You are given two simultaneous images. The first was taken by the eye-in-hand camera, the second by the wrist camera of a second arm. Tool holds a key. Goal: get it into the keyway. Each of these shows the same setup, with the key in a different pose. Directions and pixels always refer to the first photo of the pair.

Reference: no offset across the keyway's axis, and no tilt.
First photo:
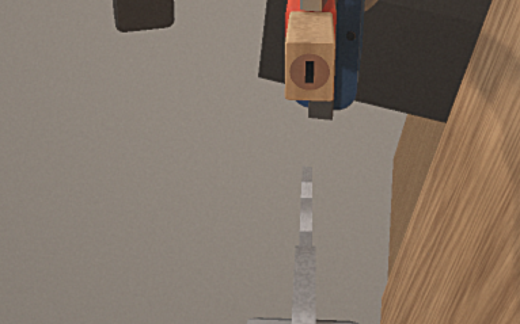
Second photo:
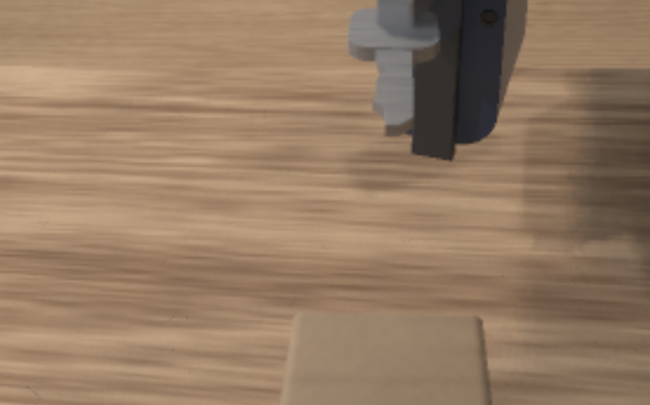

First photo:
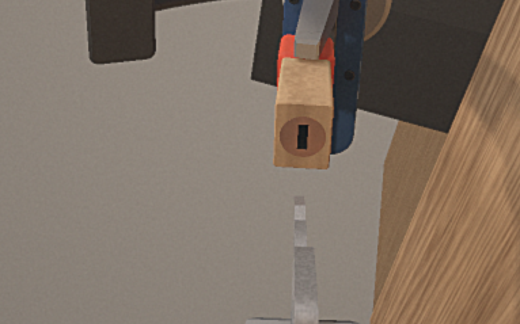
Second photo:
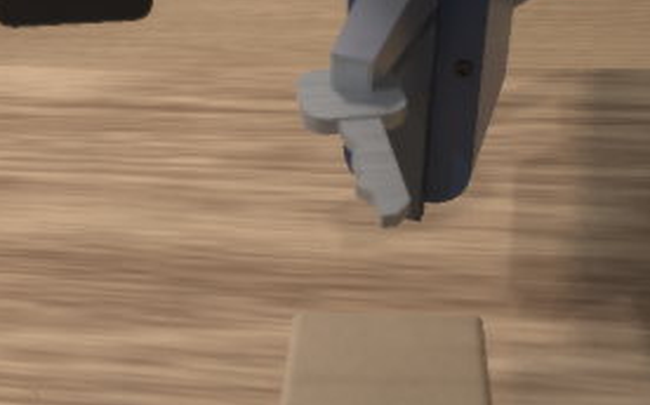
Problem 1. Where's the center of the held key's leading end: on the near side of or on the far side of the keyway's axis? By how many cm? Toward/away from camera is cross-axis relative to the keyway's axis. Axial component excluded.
0.0 cm
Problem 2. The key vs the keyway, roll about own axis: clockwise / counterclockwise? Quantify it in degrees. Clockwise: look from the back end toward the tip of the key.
0 degrees
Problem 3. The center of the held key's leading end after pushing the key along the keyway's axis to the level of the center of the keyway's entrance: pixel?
[301, 136]

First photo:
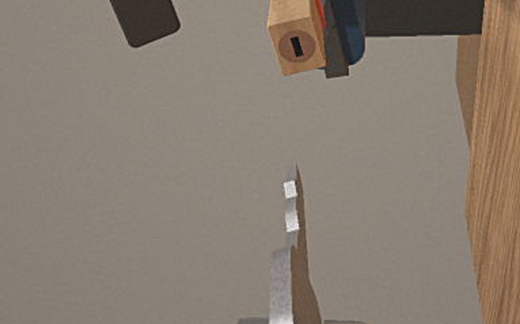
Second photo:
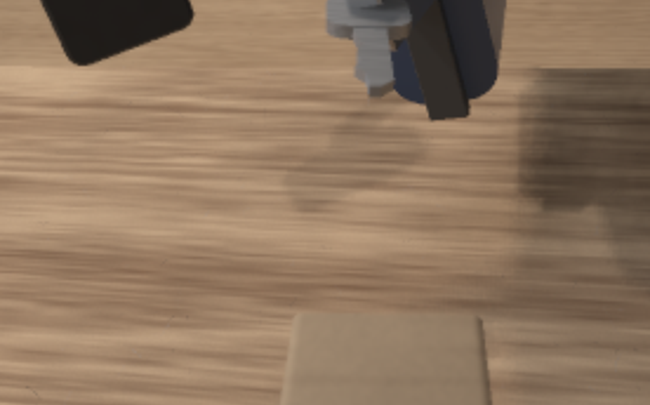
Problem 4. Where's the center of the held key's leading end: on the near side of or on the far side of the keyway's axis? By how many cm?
near side, 0.3 cm
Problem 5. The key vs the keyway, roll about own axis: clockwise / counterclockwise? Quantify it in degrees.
counterclockwise, 2 degrees
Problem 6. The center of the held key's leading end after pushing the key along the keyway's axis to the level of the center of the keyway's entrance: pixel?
[294, 38]

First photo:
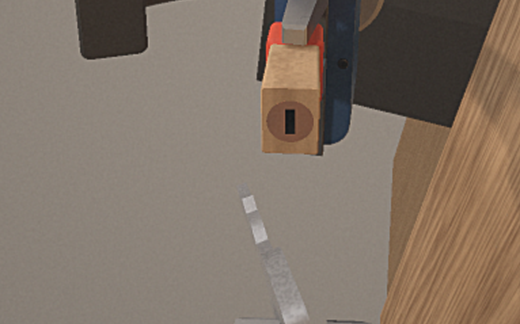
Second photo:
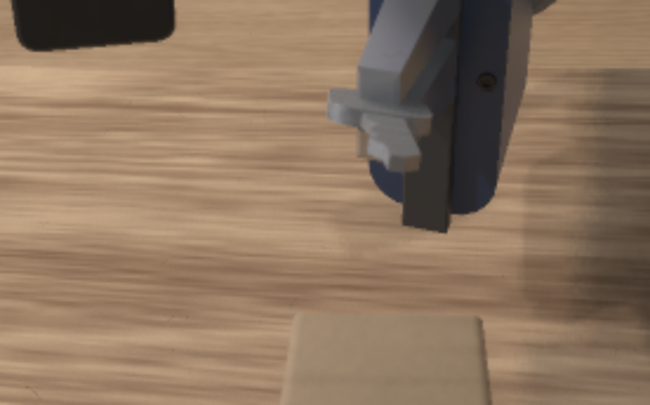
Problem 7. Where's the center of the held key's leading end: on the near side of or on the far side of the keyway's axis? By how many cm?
far side, 0.2 cm
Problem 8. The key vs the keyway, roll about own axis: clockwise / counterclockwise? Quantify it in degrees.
counterclockwise, 10 degrees
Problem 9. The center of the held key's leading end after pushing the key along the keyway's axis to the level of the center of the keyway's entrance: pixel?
[256, 123]

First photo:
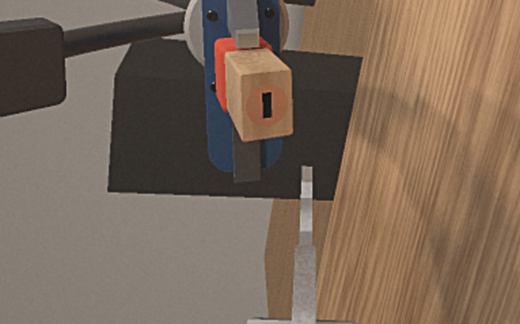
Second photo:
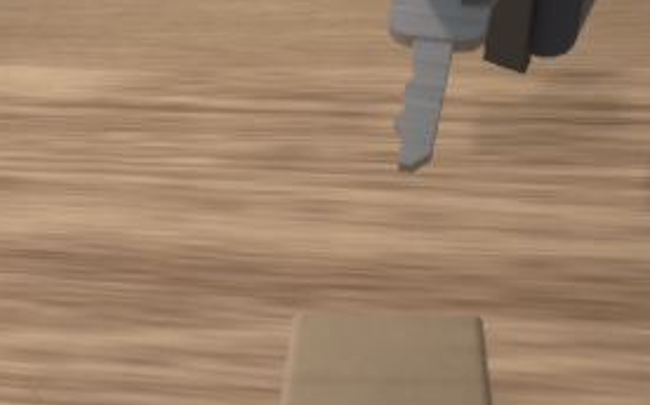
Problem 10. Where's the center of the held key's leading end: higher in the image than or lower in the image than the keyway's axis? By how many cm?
lower, 0.2 cm
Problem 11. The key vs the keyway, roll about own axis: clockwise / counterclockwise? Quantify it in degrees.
clockwise, 1 degree
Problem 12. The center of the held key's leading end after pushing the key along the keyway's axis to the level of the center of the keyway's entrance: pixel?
[267, 112]

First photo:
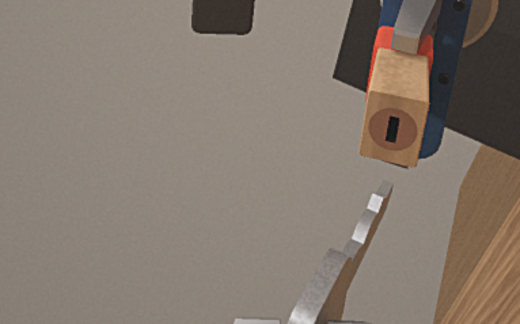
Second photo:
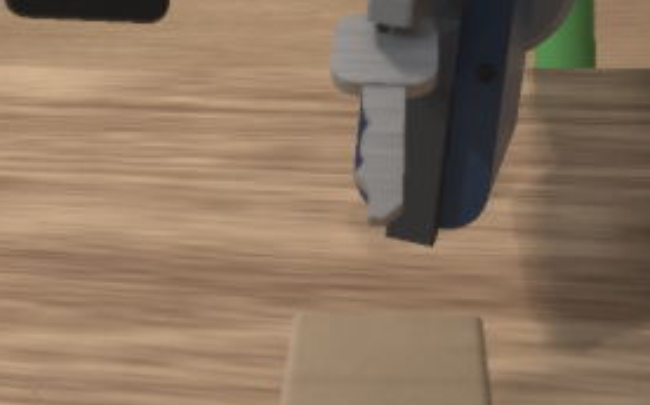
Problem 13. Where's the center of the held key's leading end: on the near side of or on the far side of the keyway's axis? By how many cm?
near side, 0.2 cm
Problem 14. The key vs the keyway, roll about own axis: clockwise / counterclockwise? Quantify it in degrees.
0 degrees
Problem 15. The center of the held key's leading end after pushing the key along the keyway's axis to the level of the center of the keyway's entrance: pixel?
[394, 123]
